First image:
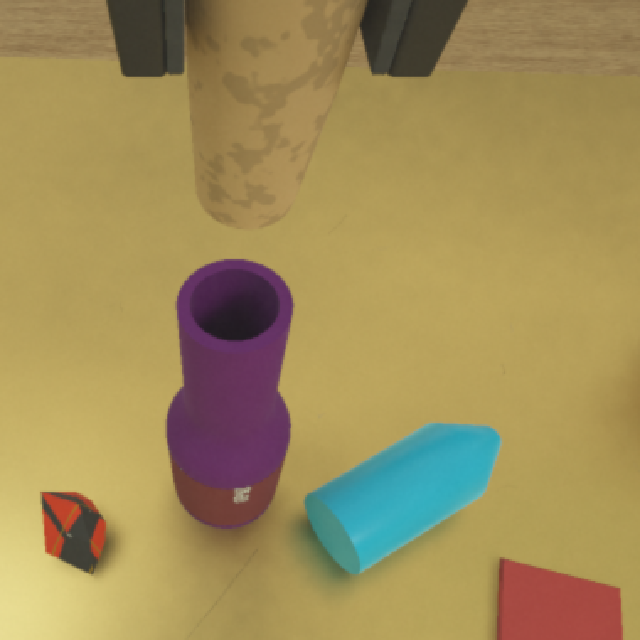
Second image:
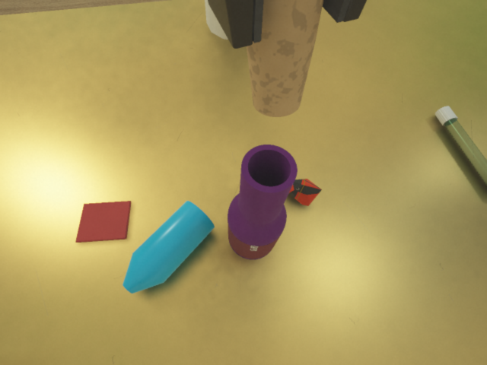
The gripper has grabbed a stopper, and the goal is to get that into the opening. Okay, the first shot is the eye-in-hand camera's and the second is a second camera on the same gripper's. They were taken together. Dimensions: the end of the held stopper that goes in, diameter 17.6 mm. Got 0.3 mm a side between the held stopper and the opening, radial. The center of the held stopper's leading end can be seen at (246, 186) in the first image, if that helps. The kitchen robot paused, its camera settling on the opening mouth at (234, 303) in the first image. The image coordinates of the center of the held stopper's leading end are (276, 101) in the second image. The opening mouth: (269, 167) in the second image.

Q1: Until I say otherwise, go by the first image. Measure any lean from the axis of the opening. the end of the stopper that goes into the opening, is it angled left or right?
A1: left

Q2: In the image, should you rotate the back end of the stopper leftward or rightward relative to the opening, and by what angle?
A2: Leftward, 3°
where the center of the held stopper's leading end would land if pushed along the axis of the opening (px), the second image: (264, 159)

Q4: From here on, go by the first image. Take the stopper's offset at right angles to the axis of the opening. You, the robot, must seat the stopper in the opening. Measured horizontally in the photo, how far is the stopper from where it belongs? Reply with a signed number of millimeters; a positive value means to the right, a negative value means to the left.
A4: +0.8 mm

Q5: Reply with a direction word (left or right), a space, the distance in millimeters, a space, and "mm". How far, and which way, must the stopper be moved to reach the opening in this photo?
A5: left 0.8 mm

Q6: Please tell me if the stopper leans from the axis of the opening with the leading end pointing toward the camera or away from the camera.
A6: away

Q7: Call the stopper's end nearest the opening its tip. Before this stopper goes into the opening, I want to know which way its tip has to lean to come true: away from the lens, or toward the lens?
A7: Toward the lens
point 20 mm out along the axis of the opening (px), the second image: (276, 138)
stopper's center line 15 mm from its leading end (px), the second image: (279, 54)
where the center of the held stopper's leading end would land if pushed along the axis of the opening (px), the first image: (237, 321)
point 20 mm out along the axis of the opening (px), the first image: (238, 231)
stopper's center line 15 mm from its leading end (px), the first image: (258, 104)

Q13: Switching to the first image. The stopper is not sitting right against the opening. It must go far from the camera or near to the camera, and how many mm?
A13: Far from the camera, by 4.3 mm.

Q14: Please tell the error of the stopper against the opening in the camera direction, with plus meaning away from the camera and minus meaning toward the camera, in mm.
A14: -4.3 mm

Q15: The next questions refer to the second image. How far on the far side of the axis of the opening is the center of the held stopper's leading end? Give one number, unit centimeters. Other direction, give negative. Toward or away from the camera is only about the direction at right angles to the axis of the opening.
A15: 0.34
